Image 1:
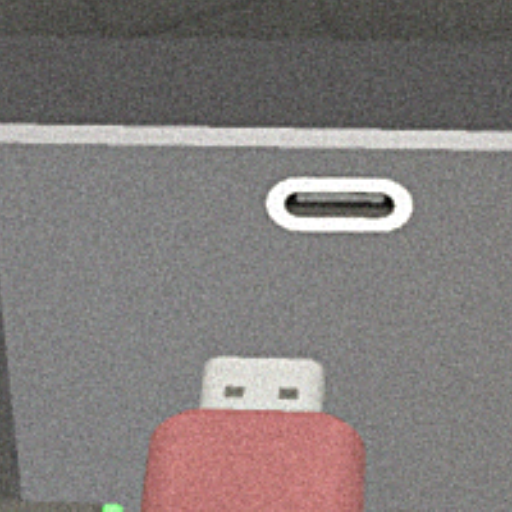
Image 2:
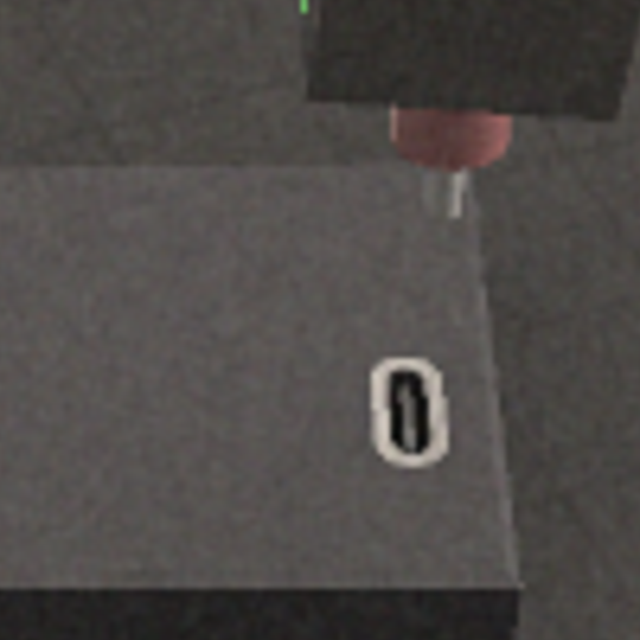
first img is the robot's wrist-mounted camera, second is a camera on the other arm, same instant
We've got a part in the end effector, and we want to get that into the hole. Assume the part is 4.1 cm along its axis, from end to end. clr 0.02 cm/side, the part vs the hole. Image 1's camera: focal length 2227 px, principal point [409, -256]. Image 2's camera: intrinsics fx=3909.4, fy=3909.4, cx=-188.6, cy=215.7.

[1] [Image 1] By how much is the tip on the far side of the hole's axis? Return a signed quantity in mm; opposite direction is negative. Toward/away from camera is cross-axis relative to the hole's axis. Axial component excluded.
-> -1.3

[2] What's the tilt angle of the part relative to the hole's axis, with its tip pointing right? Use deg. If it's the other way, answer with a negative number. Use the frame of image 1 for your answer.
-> 0.0

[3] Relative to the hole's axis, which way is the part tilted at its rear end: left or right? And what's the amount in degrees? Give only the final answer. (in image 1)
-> 0.0°

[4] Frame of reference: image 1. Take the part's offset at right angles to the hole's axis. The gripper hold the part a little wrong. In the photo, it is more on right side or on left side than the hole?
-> Left side

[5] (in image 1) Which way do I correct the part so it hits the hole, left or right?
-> right
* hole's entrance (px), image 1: [339, 204]
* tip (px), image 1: [264, 368]
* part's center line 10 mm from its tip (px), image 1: [254, 484]
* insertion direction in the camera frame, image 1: [0.01, -0.51, 0.86]
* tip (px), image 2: [439, 182]
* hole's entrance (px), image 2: [408, 411]
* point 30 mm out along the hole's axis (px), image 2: [431, 97]
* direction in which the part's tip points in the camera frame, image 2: [0.05, 0.73, 0.68]
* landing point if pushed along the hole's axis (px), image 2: [426, 366]
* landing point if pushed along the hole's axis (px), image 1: [279, 188]

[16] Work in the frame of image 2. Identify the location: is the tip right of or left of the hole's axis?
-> right

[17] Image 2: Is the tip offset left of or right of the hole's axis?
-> right
